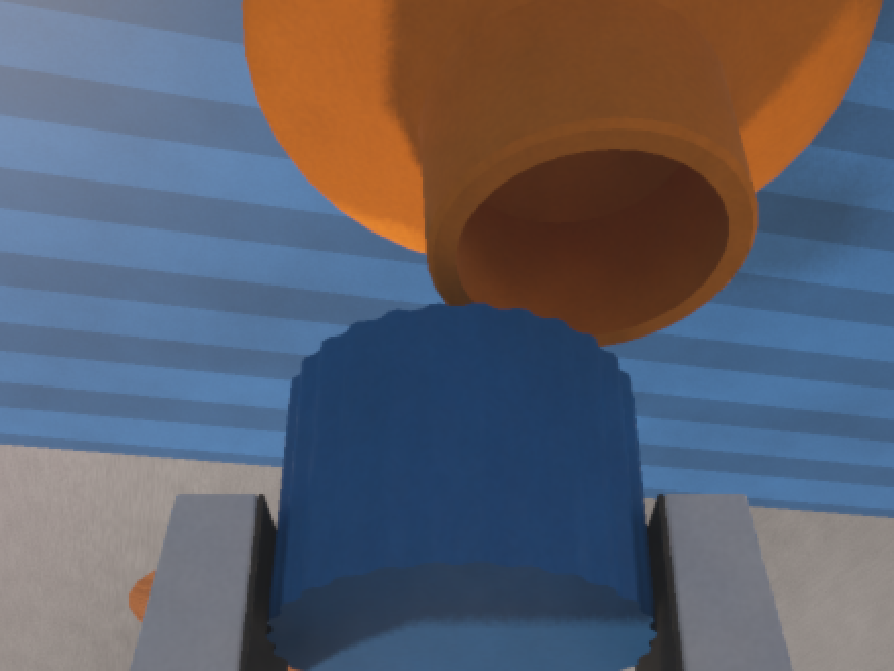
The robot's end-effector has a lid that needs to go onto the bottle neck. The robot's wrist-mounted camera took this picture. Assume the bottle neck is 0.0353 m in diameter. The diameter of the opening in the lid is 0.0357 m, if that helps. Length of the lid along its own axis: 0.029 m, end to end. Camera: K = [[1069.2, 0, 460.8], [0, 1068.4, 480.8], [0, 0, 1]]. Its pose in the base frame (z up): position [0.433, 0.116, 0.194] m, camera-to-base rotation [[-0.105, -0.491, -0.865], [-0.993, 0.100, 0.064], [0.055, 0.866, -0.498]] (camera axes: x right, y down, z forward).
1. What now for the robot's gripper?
Tilt the lid's tail end 3 degrees to the right, pivoting on its leading end. Move the lid 16.2 mm to the right and 15.3 mm nearer to the camera. Then guide it straight on.
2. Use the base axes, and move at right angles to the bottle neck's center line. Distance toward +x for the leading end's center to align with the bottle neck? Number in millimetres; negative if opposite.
15.5
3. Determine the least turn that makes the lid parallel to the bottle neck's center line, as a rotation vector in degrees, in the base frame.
[3, 0, 0]
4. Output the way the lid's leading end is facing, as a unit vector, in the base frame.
[0.00, -0.06, -1.00]
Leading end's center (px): [461, 411]
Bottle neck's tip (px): [591, 253]
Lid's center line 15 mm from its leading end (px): [461, 526]
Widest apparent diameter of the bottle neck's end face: 323 px
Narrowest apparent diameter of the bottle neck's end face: 214 px
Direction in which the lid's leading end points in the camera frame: [0.00, -0.87, 0.49]
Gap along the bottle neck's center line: 8.1 mm
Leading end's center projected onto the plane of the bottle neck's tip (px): [457, 355]
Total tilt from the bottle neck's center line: 3 degrees
